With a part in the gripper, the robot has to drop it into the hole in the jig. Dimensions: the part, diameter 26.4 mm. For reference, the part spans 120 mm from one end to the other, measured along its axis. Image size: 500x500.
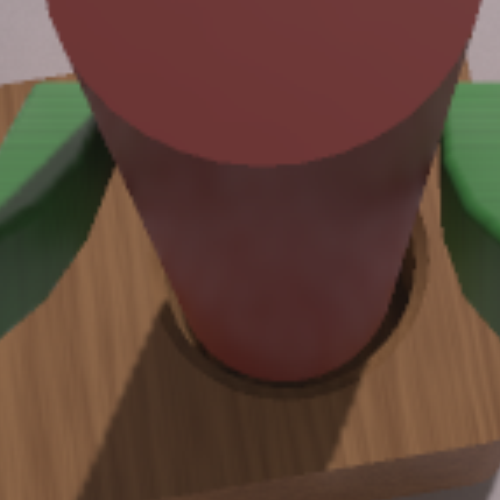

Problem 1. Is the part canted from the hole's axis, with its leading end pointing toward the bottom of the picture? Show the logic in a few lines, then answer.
Leading end at (285, 271)
50 mm back along its center line: (280, 187)
If it were straight, that would be at (253, 163)
The difference has a component of 23.8 px toward the bottom of the picture
At about 10.14 px/mm, that's 23.8 / 10.14 = 2.3 mm
Its top leans asin(2.3 / 50) = 3° that way, so its leading end points toward the top of the picture
Final answer: No
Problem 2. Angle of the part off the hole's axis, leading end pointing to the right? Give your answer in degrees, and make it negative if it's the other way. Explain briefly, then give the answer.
Leading end at (285, 271)
50 mm back along its center line: (280, 187)
If it were straight, that would be at (253, 163)
The difference has a component of 27.5 px to the right
At about 10.46 px/mm, that's 27.5 / 10.46 = 2.6 mm
Its top leans asin(2.6 / 50) = 3° that way, so its leading end points to the left
Final answer: -3
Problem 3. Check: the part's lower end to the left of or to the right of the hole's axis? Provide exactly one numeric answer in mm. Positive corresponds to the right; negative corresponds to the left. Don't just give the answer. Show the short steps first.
Leading end at (285, 271), hole at (288, 259)
Gap along the axis ≈ 5.2 mm
Pushed straight in, it lands at (288, 280)
Its miss has a component of 0.4 px to the left
Scale that way ≈ 8.04 px/mm
Offset = 0.4 / 8.04 = 0.0 mm
Final answer: 0.0
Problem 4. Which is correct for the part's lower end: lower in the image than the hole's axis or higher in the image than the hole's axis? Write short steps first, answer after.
Leading end at (285, 271), hole at (288, 259)
Gap along the axis ≈ 5.2 mm
Pushed straight in, it lands at (288, 280)
Its miss has a component of 21.1 px toward the bottom of the picture
Scale that way ≈ 7.92 px/mm
Offset = 21.1 / 7.92 = 2.7 mm
Final answer: Lower
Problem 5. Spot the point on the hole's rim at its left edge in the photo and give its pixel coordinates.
(162, 259)
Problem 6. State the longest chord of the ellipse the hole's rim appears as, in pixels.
254 px
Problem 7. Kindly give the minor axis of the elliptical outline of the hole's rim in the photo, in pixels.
246 px
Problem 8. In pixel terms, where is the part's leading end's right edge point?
(393, 272)
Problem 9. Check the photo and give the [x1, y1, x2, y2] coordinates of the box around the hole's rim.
[162, 137, 415, 386]
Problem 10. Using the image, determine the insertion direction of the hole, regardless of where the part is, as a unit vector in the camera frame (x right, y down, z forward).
[0.00, 0.31, 0.95]
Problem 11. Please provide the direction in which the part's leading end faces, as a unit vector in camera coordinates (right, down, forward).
[-0.05, 0.27, 0.96]
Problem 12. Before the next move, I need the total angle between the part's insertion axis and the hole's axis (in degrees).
4 degrees
